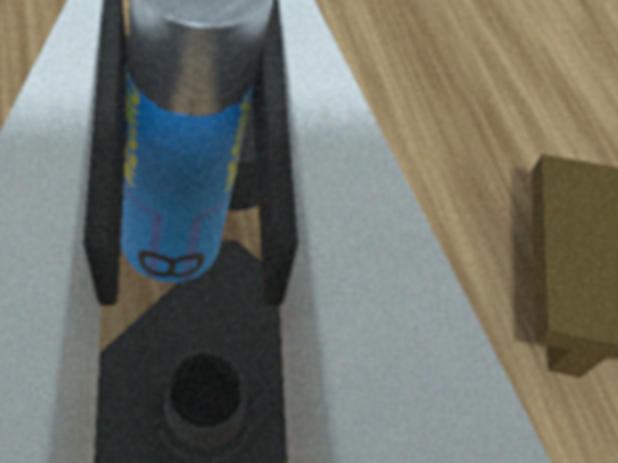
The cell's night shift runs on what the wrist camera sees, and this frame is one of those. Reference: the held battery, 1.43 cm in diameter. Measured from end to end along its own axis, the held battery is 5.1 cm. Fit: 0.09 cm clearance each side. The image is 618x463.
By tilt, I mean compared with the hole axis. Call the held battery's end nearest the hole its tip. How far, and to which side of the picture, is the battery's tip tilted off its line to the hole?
4.8° to the left

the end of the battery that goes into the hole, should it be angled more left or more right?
right

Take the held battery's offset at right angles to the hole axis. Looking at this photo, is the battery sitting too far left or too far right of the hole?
It's sitting too far left.

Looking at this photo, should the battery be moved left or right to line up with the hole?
It should be moved right.

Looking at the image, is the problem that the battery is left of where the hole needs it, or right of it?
It's left of it.

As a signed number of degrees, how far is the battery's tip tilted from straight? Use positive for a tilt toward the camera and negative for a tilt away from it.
+5.5°
